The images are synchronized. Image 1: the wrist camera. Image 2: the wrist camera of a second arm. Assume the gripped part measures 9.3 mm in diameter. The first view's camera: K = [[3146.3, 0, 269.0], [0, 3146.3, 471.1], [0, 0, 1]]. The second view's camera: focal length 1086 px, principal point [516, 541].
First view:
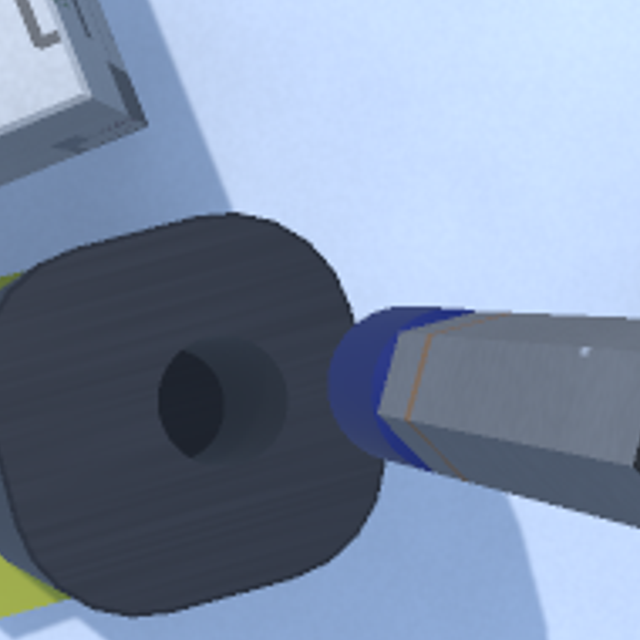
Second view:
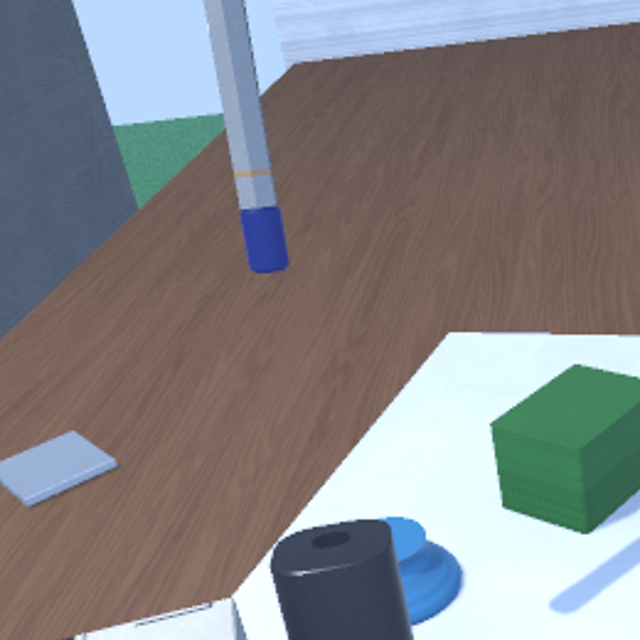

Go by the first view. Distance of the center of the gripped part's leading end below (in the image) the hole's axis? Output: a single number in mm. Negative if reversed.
-0.3
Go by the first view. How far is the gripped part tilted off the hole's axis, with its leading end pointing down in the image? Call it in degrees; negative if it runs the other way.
-3
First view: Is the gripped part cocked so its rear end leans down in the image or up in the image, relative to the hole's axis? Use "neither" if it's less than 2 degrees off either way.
Down
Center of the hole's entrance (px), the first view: [223, 401]
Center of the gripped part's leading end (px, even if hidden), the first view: [400, 383]
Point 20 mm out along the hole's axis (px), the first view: [259, 398]
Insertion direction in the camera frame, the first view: [-0.15, -0.01, 0.99]
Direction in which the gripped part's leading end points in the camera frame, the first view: [-0.18, -0.06, 0.98]
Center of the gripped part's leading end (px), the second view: [270, 271]
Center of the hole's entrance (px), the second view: [331, 539]
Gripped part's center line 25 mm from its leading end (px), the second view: [251, 158]
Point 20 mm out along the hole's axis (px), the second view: [314, 466]
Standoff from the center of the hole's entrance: 68.2 mm
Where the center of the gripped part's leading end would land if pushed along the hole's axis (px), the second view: [331, 537]
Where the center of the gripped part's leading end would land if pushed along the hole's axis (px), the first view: [238, 397]
